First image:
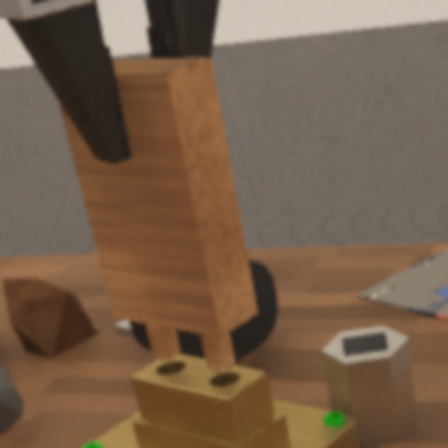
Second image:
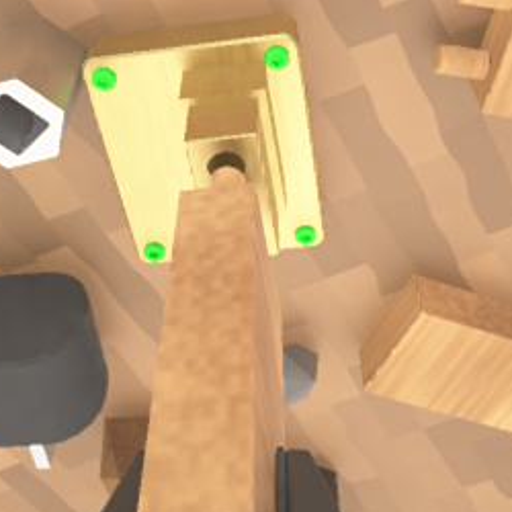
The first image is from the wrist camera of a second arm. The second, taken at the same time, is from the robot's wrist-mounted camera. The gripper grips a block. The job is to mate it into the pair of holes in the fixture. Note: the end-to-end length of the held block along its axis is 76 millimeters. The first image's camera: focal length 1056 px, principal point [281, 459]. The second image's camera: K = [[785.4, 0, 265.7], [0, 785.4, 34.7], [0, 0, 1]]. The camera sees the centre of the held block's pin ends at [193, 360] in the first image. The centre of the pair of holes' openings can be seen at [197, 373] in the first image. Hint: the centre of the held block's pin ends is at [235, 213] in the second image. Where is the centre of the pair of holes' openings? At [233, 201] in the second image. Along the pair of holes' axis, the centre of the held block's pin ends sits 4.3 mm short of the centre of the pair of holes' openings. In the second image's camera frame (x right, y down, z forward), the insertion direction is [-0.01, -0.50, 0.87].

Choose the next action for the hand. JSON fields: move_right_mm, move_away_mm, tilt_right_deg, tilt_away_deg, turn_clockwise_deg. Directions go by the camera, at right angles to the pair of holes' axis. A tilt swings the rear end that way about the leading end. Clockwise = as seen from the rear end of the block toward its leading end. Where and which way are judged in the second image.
{"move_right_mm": -0.4, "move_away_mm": 0.4, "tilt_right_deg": 0, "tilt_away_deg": 0, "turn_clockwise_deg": 0}
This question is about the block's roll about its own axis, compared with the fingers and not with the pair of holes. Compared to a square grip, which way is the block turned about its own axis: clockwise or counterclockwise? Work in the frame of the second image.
counterclockwise
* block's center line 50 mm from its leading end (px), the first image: [153, 176]
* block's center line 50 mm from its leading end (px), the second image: [227, 422]
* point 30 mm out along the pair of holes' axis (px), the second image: [229, 307]
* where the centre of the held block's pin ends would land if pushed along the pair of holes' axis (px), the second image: [235, 200]
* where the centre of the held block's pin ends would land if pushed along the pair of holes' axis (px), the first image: [196, 374]
